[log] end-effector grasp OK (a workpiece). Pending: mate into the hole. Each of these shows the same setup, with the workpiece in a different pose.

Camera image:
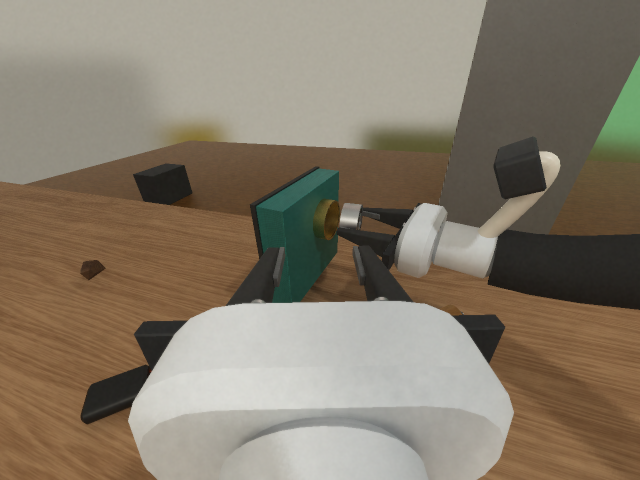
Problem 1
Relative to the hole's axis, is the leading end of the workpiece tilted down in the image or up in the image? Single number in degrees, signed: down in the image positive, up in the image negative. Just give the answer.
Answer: 4

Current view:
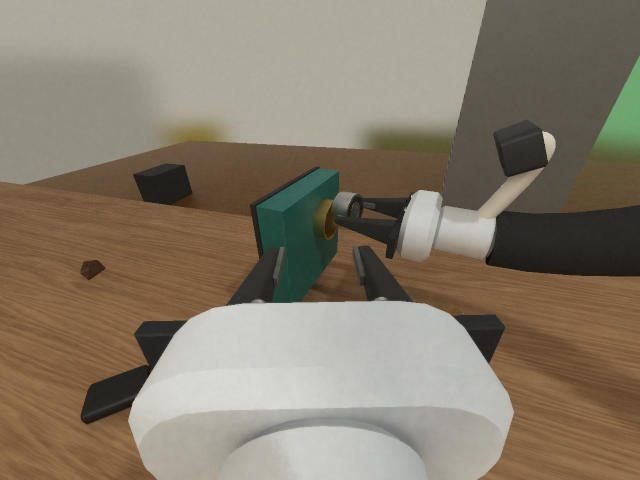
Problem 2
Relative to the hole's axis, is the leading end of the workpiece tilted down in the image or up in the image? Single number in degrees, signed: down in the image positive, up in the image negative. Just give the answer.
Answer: -1

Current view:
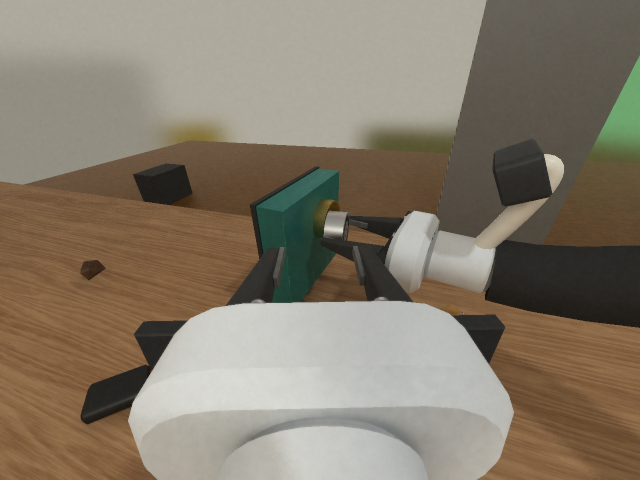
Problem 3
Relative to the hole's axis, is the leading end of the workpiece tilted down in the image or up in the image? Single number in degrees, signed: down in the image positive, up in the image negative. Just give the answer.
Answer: 6

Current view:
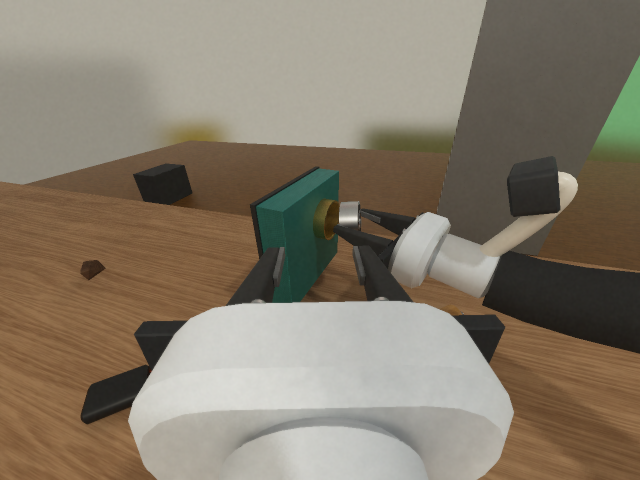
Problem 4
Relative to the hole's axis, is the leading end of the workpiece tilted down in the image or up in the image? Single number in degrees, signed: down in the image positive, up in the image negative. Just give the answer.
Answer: 13

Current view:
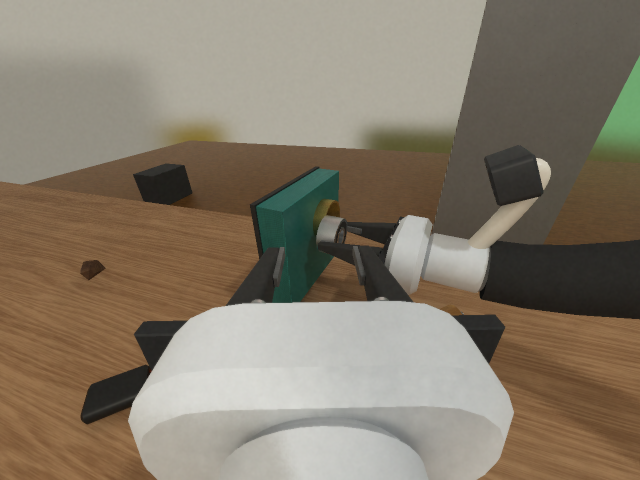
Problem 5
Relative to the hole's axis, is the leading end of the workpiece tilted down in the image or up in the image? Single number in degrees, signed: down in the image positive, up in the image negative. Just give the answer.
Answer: 0

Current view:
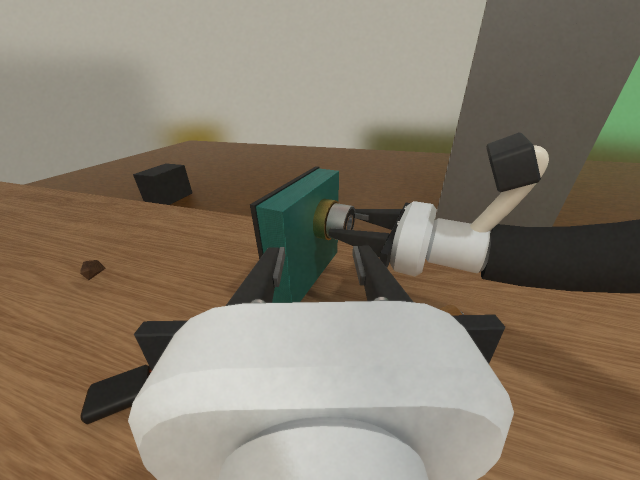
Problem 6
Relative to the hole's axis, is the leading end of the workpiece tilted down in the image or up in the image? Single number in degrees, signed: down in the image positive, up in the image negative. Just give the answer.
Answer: 0

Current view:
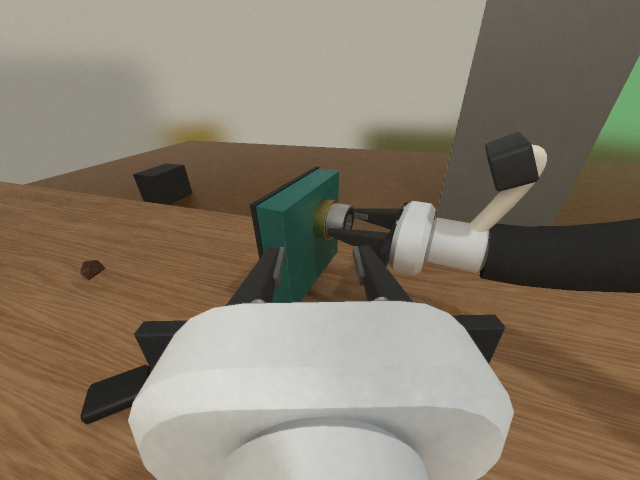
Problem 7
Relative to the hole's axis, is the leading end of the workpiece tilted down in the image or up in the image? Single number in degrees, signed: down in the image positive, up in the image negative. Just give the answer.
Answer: 0

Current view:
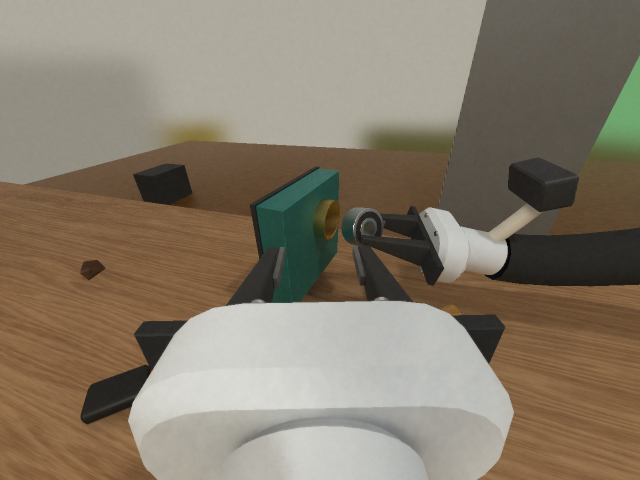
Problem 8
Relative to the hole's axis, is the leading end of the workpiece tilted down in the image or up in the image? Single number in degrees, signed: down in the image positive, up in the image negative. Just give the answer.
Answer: 1
